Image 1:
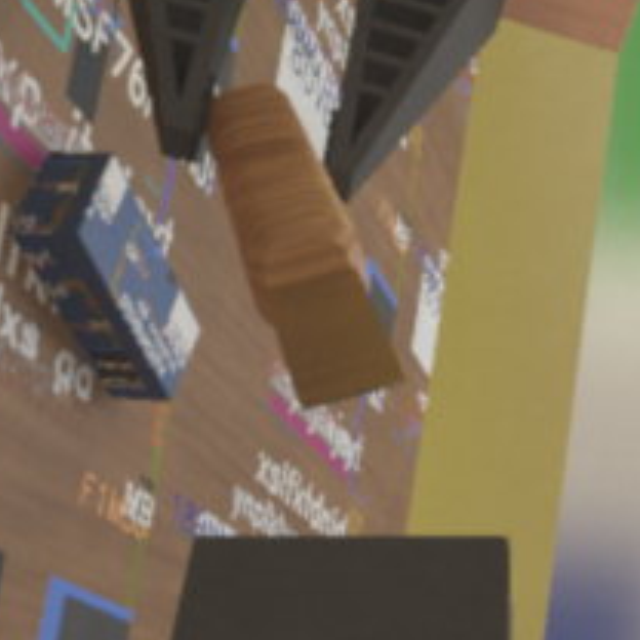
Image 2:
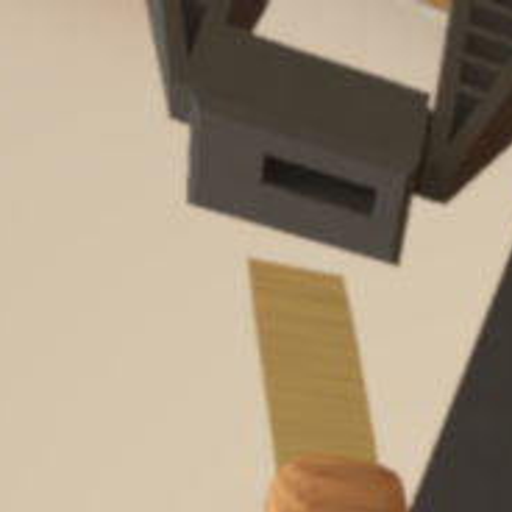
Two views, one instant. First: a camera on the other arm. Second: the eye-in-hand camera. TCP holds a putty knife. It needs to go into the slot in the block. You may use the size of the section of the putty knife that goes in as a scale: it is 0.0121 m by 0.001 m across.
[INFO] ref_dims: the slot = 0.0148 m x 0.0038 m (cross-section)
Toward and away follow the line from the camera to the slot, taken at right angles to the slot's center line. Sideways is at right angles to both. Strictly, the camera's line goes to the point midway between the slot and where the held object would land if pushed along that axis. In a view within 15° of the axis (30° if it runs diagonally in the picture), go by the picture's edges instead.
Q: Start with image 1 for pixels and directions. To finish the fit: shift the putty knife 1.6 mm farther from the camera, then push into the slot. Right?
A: No. Tilt the putty knife's tail end 13 degrees right and 16 degrees closer to the camera, pivoting on its tip. Turn it 7 degrees counterclockwise, as seen from its tail end. Then make that move, and slide it straight in.
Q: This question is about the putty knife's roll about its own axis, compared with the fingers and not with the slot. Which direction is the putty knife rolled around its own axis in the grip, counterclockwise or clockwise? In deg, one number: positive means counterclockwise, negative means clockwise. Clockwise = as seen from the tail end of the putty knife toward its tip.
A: -25
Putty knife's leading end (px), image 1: x=353, y=395
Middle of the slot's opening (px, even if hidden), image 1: x=333, y=570
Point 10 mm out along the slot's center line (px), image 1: x=343, y=497
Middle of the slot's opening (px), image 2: x=320, y=186
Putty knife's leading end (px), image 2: x=295, y=268
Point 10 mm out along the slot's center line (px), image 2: x=310, y=224
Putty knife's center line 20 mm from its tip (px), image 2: x=317, y=402
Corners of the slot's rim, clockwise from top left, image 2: x=265, y=155, x=377, y=190, x=373, y=217, x=262, y=183
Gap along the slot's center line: 23.8 mm
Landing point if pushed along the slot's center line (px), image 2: x=321, y=174
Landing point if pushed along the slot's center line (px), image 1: x=331, y=558
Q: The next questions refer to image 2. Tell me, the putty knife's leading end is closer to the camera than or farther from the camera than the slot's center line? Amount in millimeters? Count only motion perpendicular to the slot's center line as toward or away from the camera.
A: 1.6 mm closer
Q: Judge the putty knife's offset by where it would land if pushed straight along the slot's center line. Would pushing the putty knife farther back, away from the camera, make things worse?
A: No
